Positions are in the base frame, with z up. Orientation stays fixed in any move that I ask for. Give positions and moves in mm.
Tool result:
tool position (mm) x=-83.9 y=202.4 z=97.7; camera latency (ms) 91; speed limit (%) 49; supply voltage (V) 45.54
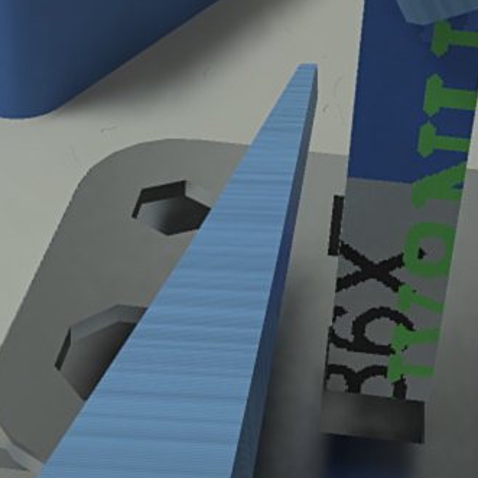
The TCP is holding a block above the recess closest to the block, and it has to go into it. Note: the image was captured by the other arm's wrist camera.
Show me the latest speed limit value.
49%
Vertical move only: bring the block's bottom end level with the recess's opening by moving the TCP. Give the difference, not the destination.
x=0.0 y=0.0 z=-6.3
